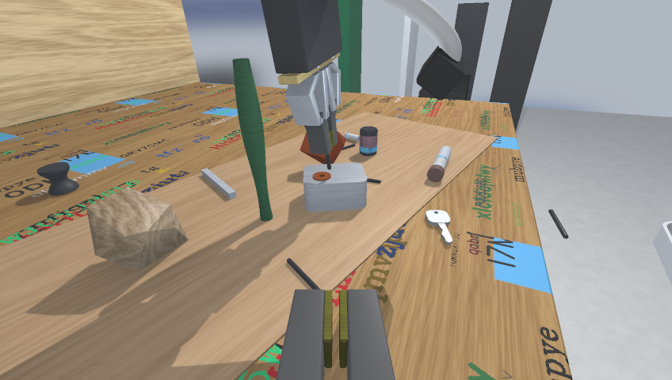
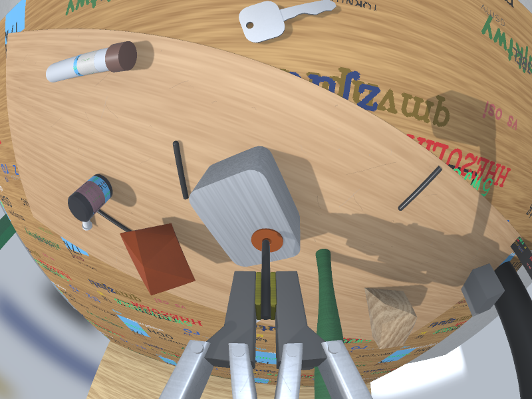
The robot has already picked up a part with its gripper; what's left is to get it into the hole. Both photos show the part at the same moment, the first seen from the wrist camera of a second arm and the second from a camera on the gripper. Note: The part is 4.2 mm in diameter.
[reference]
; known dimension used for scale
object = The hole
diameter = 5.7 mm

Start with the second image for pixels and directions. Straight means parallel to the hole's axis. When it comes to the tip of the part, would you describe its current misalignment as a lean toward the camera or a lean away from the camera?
Toward
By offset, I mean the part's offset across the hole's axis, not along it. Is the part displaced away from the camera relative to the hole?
No
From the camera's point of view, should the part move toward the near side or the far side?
Toward the far side.
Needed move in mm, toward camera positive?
-8.9 mm
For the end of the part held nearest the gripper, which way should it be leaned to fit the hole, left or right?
left
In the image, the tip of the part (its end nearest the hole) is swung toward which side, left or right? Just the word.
left
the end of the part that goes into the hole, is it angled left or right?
left
